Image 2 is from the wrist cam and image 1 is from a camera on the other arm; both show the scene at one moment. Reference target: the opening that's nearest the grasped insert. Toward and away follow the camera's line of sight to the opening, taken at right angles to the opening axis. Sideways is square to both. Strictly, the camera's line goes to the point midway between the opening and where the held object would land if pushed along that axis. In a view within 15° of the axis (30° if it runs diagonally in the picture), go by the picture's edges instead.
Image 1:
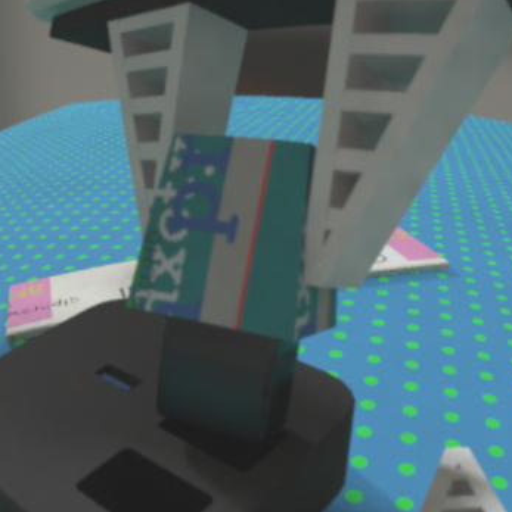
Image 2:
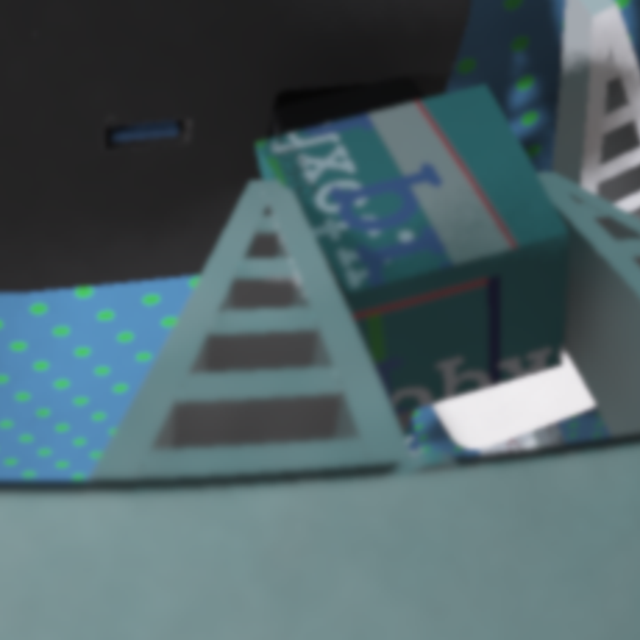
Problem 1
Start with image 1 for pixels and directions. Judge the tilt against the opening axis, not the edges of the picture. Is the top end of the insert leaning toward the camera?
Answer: No

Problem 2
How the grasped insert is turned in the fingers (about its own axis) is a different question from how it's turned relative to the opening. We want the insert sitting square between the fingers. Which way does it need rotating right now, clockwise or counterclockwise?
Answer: It needs rotating clockwise, by 14°.

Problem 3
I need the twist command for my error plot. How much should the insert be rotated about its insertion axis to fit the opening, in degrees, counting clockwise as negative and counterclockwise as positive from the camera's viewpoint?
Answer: -13°

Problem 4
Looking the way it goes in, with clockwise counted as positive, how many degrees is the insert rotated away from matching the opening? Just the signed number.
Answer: -13

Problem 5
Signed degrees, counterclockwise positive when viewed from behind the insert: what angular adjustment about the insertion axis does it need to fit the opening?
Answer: -13

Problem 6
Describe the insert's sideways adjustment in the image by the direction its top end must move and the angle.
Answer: Left, 11°

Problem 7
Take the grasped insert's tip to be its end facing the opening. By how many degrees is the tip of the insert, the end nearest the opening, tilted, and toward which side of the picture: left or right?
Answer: 11° to the left

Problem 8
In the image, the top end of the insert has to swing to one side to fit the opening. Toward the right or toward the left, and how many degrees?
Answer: Toward the left, 11°
